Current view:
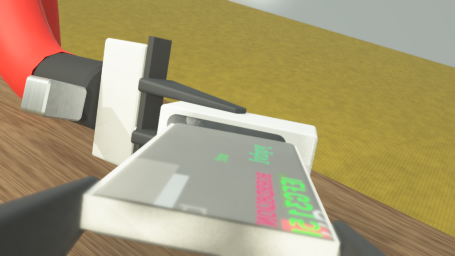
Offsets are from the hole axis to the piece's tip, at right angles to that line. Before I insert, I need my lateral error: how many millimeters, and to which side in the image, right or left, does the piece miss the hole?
9 mm, right

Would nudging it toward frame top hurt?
No

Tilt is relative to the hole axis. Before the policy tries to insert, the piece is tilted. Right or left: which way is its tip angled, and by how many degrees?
Left, 8 degrees

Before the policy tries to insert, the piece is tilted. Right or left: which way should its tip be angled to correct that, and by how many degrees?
Right, 8 degrees

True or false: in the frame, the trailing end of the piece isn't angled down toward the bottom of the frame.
False
